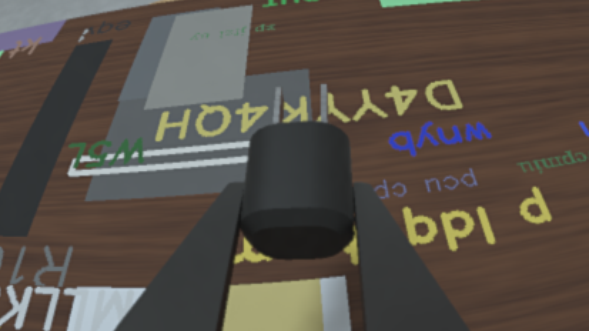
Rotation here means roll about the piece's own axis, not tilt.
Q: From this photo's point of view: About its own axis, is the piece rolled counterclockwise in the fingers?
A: Yes
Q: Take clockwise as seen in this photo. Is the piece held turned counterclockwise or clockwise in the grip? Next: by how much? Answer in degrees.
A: Counterclockwise, 5°
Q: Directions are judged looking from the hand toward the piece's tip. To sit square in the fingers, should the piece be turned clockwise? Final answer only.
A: Yes
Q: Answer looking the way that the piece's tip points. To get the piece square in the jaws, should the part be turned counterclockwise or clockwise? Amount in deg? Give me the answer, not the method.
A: Clockwise, 5°
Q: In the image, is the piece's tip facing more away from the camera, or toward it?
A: Away
